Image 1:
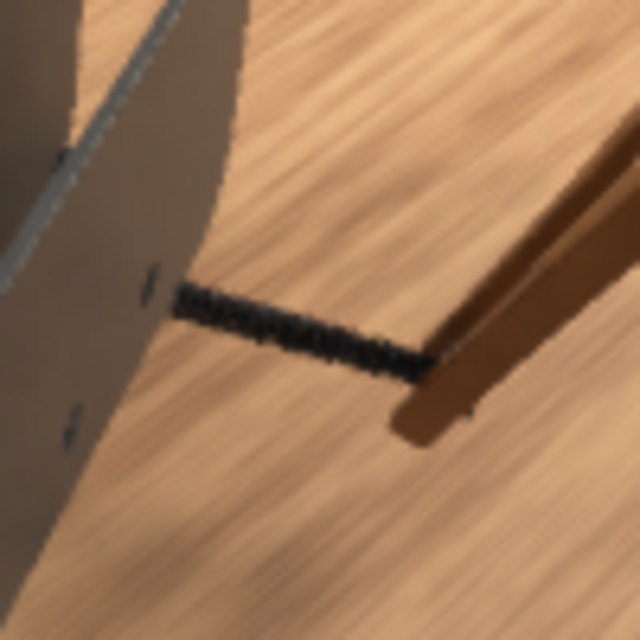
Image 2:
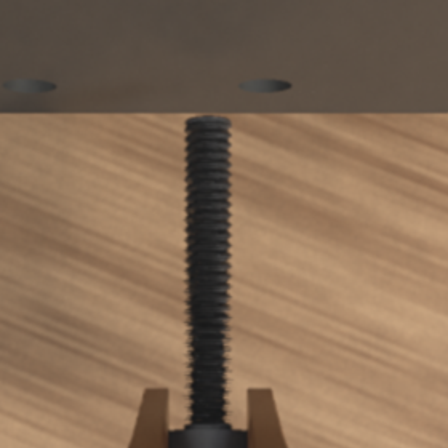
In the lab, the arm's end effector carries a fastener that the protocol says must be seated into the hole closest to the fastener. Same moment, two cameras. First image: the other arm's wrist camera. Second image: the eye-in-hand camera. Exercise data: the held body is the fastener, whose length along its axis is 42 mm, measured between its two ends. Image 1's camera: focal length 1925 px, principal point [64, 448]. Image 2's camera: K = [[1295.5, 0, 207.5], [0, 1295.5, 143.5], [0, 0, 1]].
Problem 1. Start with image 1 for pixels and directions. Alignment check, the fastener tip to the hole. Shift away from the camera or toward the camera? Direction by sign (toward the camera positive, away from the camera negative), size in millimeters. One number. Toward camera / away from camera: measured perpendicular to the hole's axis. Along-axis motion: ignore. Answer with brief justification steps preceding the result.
Image 1: leading end at [176, 298], hole at [148, 287]
Image 2: leading end at [208, 120], hole at [265, 86]
Let g be the gap along the axis, d the offset away from image 1's camera, and s the offset downward in image 1
s ≈ 0.4 mm
In image 1 it looks 3.9 mm out along the axis: 0.98 g + 0.2 d = 3.9
In image 2 it looks -7.0 mm across the axis (right is positive): 0.71 d - 0.71 s = -7.0
Solving: g = 5.9 mm, d = -9.5 mm
So: -9.5
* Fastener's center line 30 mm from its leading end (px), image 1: [392, 361]
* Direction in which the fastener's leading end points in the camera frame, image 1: [-0.93, -0.29, 0.22]
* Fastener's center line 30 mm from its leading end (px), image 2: [208, 370]
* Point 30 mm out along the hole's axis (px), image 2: [267, 322]
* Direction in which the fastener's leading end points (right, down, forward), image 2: [0.00, -0.98, 0.21]
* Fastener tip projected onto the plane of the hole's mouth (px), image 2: [208, 73]
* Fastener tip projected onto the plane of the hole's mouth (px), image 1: [134, 285]
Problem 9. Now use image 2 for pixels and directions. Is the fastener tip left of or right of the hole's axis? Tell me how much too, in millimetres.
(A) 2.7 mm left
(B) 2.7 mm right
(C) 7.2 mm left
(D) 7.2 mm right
C
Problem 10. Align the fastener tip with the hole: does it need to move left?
No
